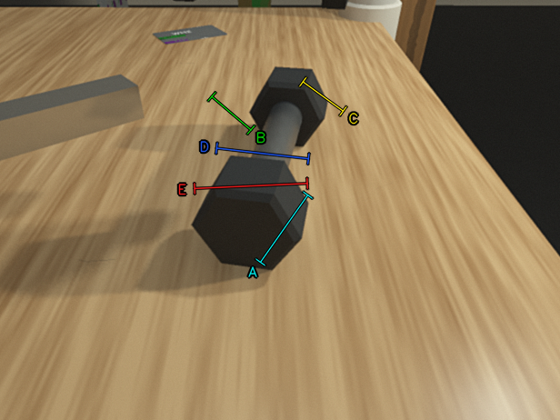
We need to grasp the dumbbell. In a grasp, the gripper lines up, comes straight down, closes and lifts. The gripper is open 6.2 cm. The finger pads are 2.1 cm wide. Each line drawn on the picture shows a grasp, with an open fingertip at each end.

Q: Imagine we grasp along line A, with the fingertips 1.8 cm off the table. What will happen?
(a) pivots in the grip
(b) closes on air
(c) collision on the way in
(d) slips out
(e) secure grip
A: a
